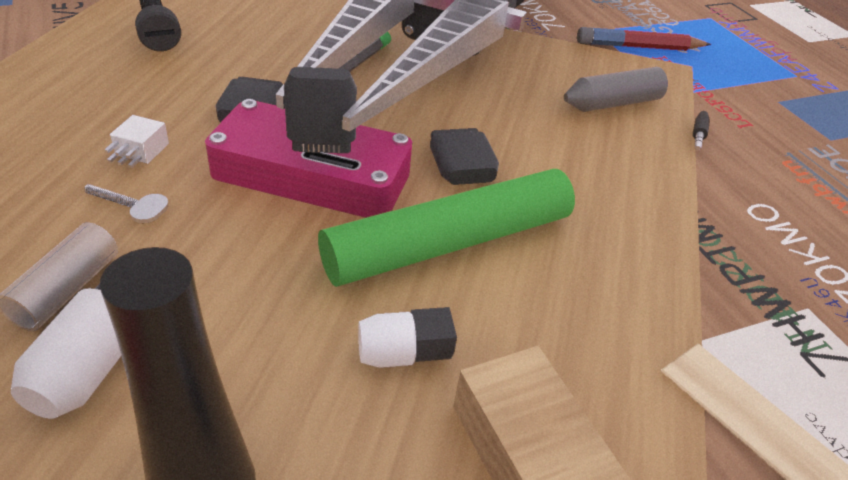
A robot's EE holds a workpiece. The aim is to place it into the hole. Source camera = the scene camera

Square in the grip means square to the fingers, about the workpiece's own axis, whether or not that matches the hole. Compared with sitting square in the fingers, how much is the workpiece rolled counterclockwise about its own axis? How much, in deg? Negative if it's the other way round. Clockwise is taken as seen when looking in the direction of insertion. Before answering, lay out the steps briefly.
Across its bottom, its midline runs from [292, 148] to [350, 150]
Square in the fingers, that would run from [296, 140] to [347, 158]
So it's rolled about 27° counterclockwise
Final answer: +27
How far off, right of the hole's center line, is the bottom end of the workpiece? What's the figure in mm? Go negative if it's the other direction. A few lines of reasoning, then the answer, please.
Bottom at [321, 149], hole at [331, 159]
Gap along the axis ≈ 7.2 mm
Pushed straight in, it lands at [322, 163]
Its miss has a component of 9.1 px left
Scale that way ≈ 2.41 px/mm
Offset = 9.1 / 2.41 = 3.8 mm
Final answer: -3.8
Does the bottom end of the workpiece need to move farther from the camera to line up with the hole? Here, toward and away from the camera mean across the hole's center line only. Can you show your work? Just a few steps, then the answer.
Bottom at [321, 149], hole at [331, 159]
Gap along the axis ≈ 7.2 mm
Pushed straight in, it lands at [322, 163]
Its miss has a component of 3.8 px closer to the camera
Scale that way ≈ 1.42 px/mm
Offset = 3.8 / 1.42 = 2.7 mm
Final answer: yes
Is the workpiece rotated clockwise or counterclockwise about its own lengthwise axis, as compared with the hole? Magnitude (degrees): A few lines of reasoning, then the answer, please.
Across its bottom, its midline runs from [292, 148] to [350, 150]
Matched to the hole, that would run from [294, 142] to [349, 155]
So it's rolled about 18° counterclockwise
Final answer: 18° counterclockwise
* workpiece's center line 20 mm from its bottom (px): [320, 107]
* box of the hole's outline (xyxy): [303, 150, 359, 168]
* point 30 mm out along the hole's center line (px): [330, 97]
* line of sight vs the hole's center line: 54°
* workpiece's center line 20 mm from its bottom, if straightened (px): [320, 107]
